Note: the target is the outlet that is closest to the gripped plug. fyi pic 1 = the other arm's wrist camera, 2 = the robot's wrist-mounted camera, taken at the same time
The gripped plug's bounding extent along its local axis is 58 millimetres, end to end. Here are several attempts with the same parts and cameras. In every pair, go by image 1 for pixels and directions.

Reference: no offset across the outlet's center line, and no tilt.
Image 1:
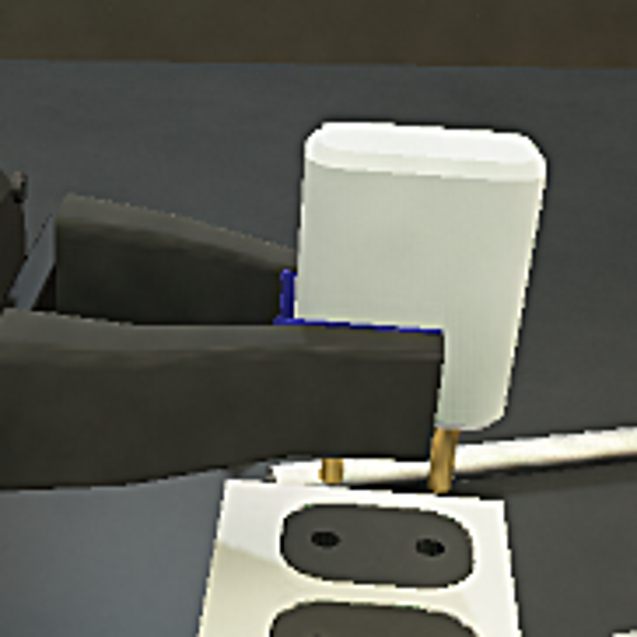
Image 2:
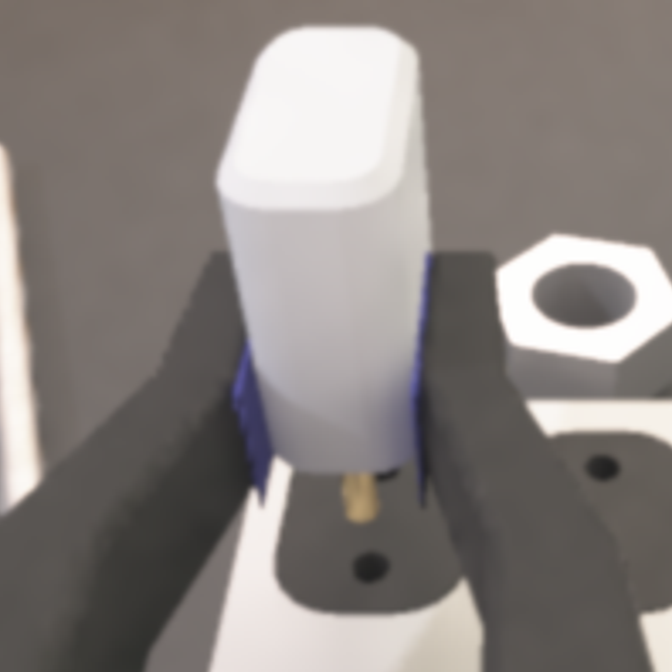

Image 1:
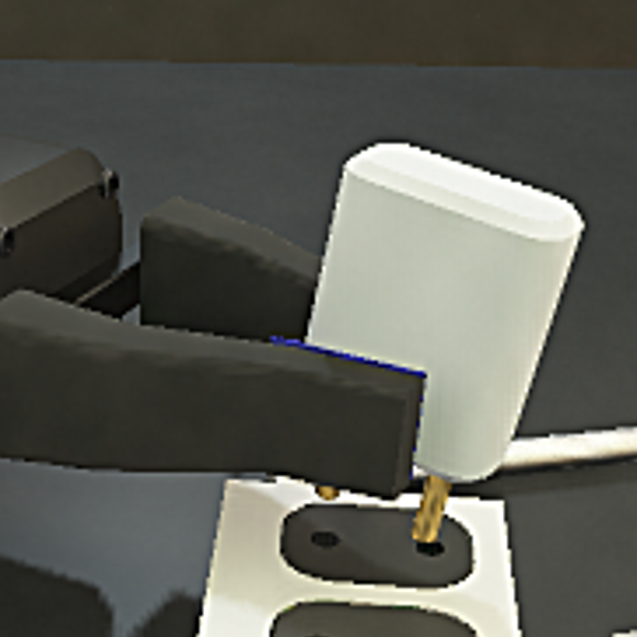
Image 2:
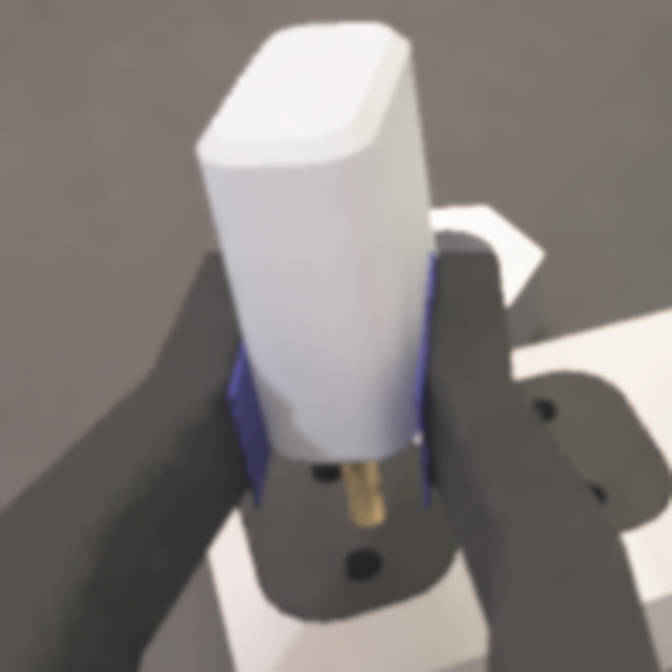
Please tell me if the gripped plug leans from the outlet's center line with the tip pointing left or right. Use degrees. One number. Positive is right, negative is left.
-8

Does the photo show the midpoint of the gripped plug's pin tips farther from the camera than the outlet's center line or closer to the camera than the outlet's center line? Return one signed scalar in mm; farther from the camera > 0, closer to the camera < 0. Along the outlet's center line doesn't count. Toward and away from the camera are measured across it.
-5.7

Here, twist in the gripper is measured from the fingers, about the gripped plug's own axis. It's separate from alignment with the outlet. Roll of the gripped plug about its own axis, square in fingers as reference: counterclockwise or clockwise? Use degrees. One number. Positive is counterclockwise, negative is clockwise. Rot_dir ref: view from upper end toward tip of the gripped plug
-4

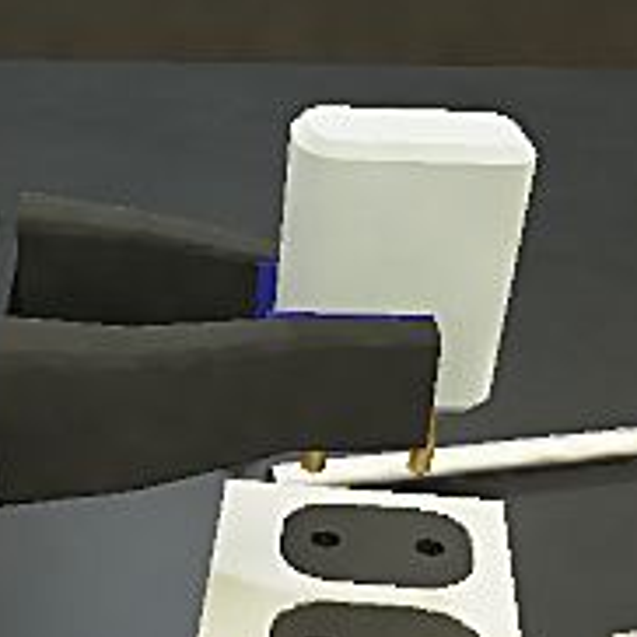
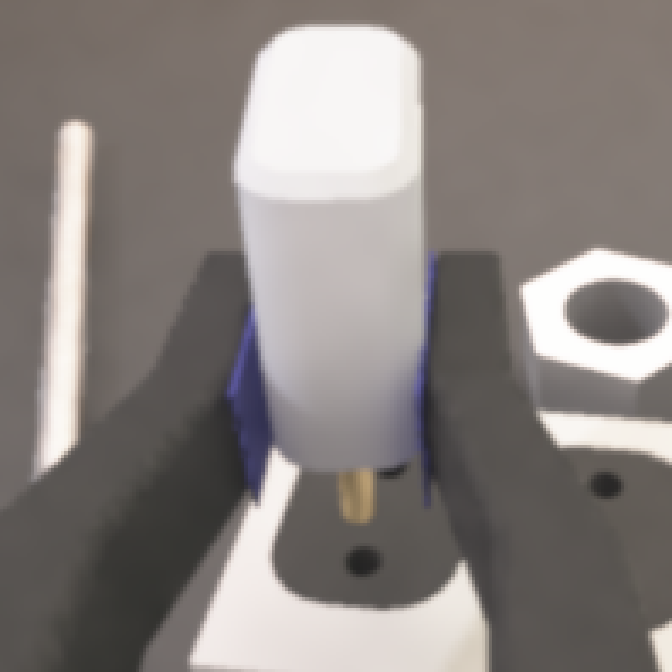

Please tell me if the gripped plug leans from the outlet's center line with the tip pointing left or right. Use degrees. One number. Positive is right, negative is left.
-2

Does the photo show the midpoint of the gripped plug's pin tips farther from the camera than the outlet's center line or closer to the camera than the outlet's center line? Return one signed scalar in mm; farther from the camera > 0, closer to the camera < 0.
0.1

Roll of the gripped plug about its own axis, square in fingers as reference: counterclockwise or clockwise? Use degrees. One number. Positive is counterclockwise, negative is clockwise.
4

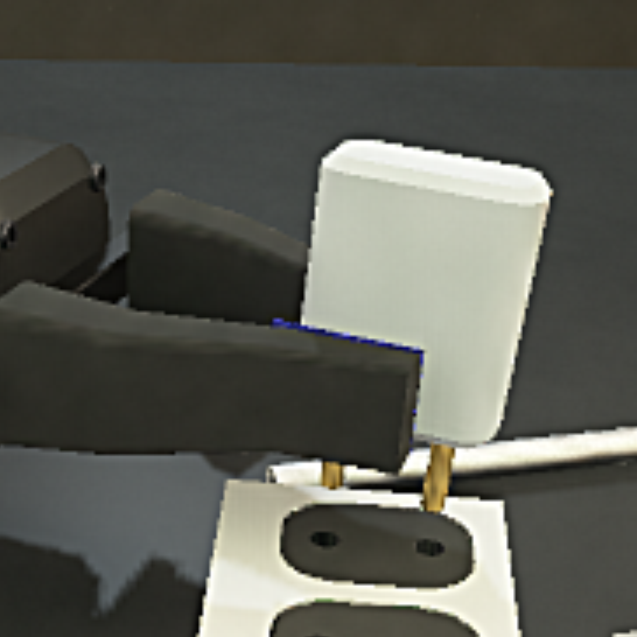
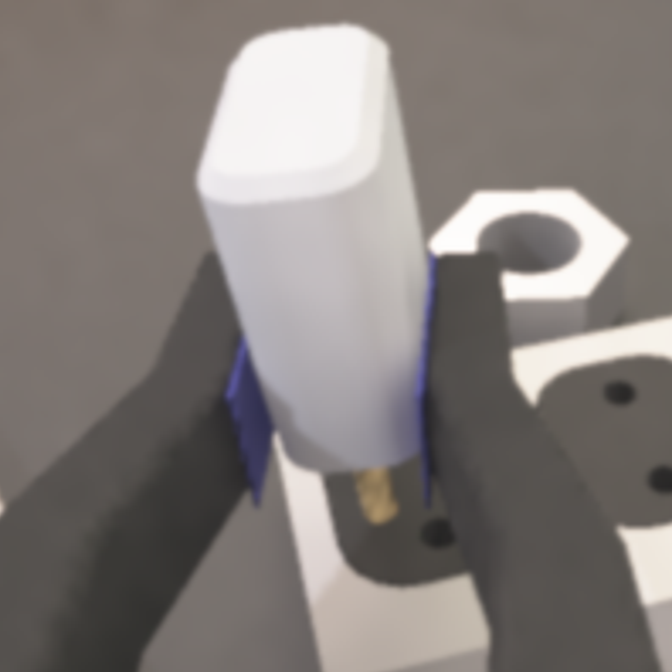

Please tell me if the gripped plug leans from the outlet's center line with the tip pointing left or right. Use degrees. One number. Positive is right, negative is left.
-3

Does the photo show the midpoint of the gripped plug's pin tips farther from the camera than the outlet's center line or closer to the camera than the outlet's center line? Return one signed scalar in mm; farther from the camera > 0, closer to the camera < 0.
5.3

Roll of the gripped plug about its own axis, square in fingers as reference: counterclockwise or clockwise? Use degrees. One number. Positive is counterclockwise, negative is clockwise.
3

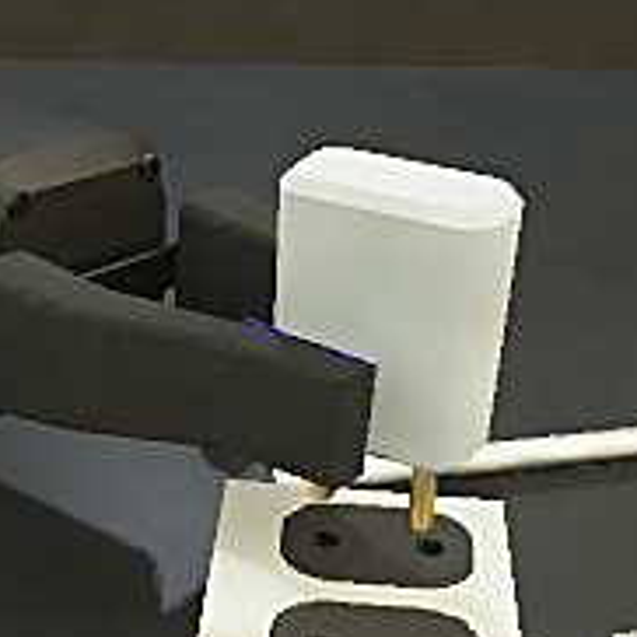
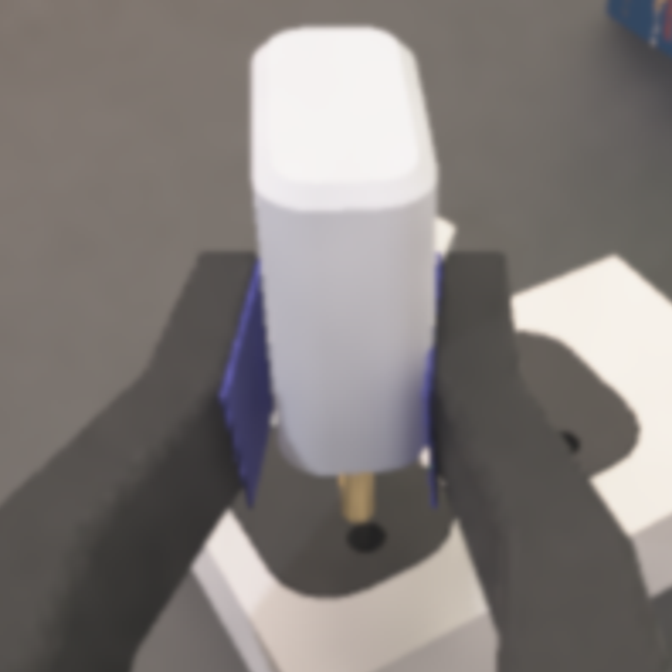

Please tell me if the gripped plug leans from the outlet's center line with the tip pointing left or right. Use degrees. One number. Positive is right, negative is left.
1

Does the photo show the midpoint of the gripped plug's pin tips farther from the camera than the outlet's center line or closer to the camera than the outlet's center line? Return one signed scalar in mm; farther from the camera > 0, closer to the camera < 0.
-2.5

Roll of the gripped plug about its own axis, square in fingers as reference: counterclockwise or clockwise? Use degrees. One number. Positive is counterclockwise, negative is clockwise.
10
